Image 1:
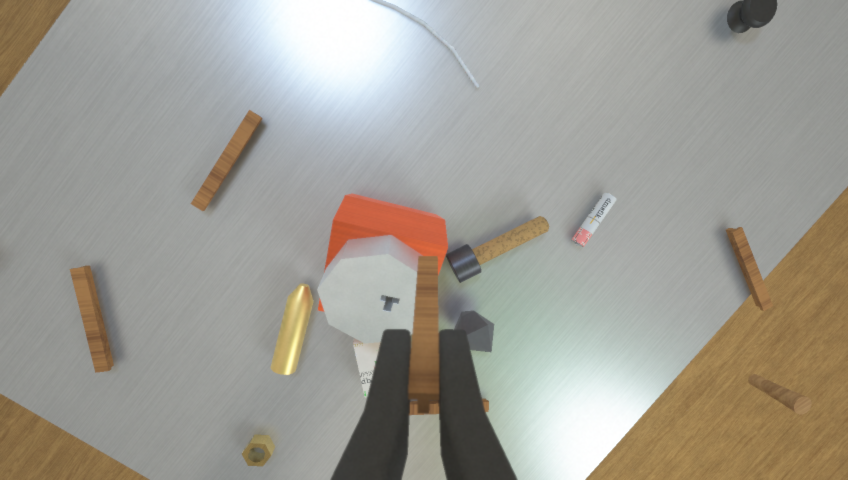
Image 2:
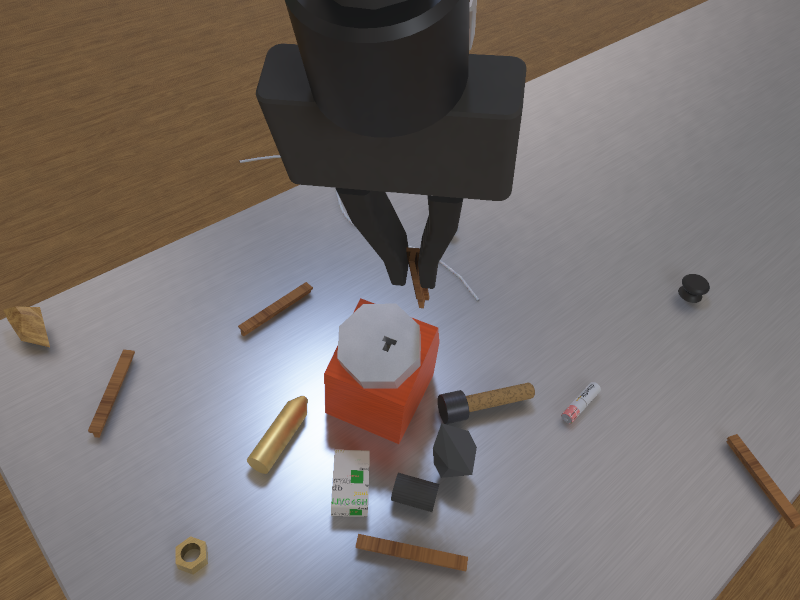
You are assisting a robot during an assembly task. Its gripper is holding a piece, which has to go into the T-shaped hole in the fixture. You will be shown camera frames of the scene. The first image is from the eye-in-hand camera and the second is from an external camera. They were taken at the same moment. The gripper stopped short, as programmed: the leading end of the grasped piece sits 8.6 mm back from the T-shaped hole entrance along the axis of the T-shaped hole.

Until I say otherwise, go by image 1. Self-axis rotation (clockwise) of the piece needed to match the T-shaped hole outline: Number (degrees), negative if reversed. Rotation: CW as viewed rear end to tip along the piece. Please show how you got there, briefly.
Across its tip, its midline runs from (418, 263) to (437, 264)
Matched to the T-shaped hole, that would run from (418, 261) to (437, 266)
So it's rolled about 15° counterclockwise
Final answer: +15
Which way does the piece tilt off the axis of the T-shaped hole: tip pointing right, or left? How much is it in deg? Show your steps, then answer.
Tip at (428, 264)
50 mm back along its center line: (425, 339)
If it were straight, that would be at (429, 340)
The difference has a component of 3.8 px left
At about 2.8 px/mm, that's 3.8 / 2.8 = 1.4 mm
Its rear end leans asin(1.4 / 50) = 2° that way, so its tip points right
Final answer: 2 degrees right
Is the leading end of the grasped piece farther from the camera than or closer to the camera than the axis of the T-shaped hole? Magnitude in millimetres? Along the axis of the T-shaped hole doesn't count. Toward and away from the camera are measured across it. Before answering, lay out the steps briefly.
Image 1: tip at (428, 264), T-shaped hole at (388, 304)
Image 2: tip at (422, 302), T-shaped hole at (387, 344)
Let g be the gap along the axis, d the offset away from image 1's camera, and s the offset to the right in image 1
s ≈ 18.4 mm
In image 1 it looks -20.8 mm out along the axis: 0.63 g + 0.77 d - 0.06 s = -20.8
In image 2 it looks 21.3 mm out along the axis: 0.33 g - 0.82 d - 0.46 s = 21.3
Solving: g = 8.8 mm, d = -32.8 mm
Final answer: 32.8 mm closer
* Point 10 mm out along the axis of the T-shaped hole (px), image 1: (387, 316)
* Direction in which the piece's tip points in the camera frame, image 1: [0.03, -0.48, 0.88]
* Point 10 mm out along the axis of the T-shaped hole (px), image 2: (386, 340)
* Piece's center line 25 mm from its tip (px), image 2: (419, 288)
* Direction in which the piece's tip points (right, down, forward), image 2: [0.11, 0.38, 0.92]
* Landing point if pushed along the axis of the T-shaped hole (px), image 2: (422, 306)
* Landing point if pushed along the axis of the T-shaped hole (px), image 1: (427, 254)
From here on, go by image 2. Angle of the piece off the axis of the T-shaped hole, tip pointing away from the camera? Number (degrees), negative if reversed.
-1
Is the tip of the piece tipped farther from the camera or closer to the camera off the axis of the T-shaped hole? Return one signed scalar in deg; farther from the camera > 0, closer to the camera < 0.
-1
